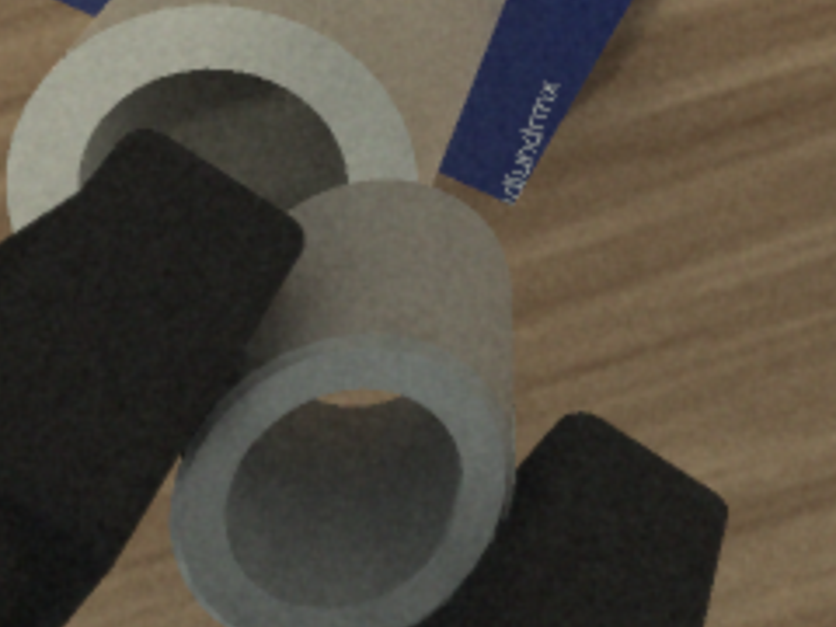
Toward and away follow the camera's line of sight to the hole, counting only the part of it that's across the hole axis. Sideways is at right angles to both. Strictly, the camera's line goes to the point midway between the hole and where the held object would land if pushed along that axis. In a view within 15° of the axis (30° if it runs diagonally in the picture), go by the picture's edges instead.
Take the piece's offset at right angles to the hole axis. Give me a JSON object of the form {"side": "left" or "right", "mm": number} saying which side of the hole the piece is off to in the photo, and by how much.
{"side": "right", "mm": 9.7}
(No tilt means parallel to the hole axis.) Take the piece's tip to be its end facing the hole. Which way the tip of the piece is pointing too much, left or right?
It points too much to the left.
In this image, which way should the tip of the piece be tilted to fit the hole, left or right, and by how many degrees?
Right, 7 degrees
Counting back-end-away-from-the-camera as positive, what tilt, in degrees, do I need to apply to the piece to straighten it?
11 degrees
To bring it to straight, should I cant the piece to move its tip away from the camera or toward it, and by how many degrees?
Tip toward the camera, 11°
